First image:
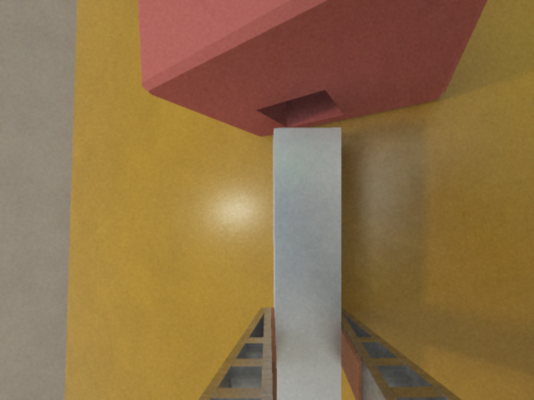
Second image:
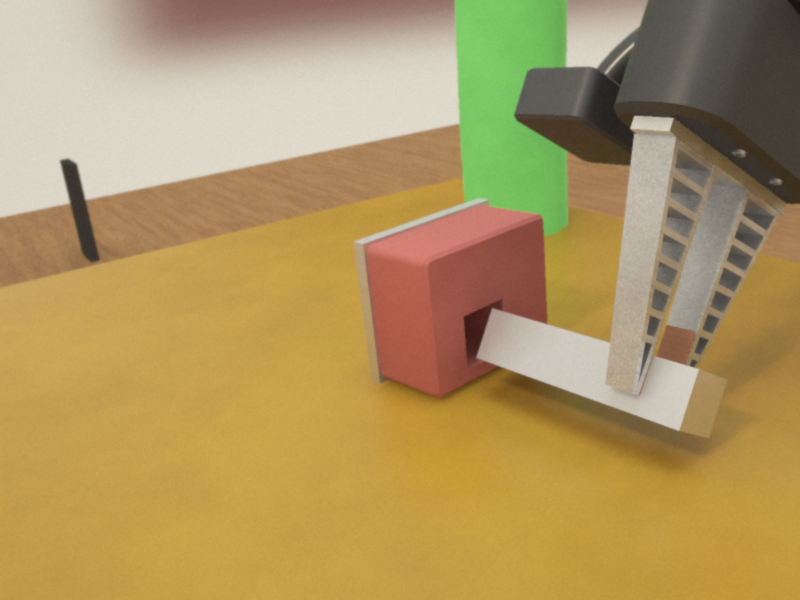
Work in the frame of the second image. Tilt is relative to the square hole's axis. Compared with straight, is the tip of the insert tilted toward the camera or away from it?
The tip is tilted 2.0° away from the camera.

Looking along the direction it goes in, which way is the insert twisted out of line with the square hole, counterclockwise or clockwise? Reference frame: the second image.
It's twisted 31.0° clockwise out of line.
